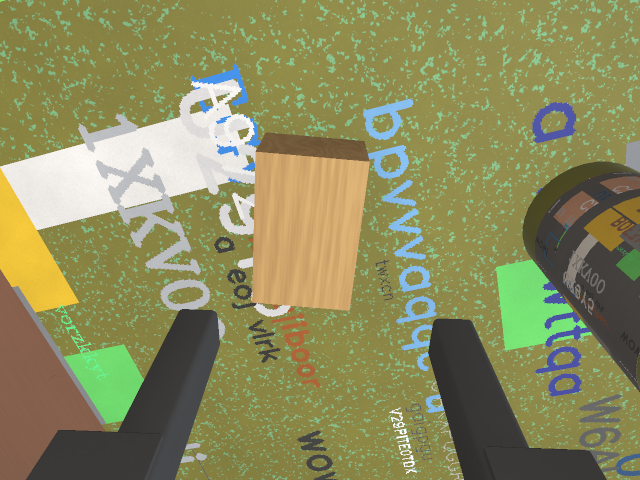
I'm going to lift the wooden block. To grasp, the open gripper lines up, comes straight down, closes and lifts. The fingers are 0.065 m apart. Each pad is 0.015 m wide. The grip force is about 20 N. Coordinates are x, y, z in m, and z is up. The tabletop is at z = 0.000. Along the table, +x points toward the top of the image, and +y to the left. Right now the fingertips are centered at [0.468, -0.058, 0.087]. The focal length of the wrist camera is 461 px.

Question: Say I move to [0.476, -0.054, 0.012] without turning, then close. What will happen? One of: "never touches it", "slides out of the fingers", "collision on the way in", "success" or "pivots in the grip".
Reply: success
